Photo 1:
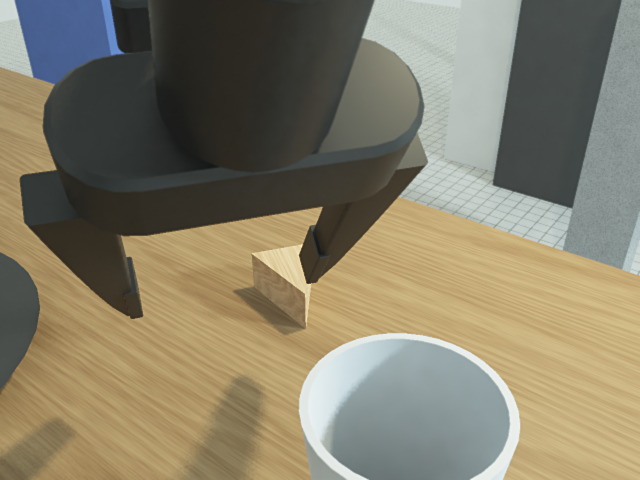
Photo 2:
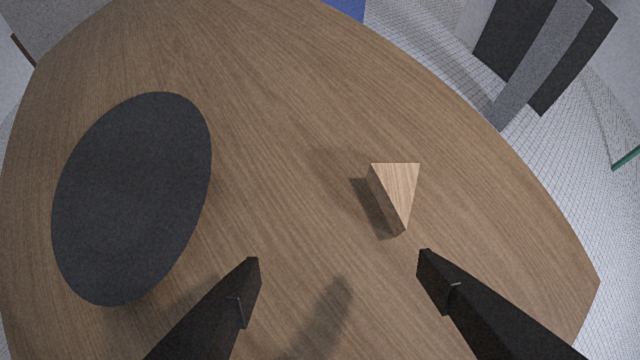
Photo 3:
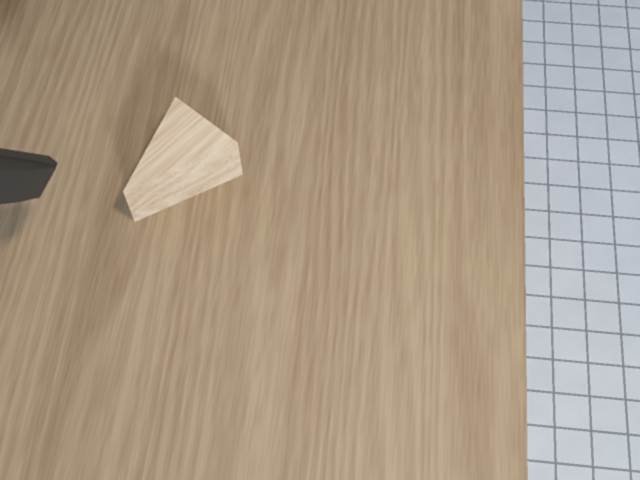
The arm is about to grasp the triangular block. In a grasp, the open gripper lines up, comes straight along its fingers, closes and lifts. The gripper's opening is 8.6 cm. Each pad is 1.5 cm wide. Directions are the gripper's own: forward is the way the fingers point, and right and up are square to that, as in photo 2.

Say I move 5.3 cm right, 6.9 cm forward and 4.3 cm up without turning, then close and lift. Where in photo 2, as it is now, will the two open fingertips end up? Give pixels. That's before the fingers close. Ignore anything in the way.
(344, 169) and (447, 167)

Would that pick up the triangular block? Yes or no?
No
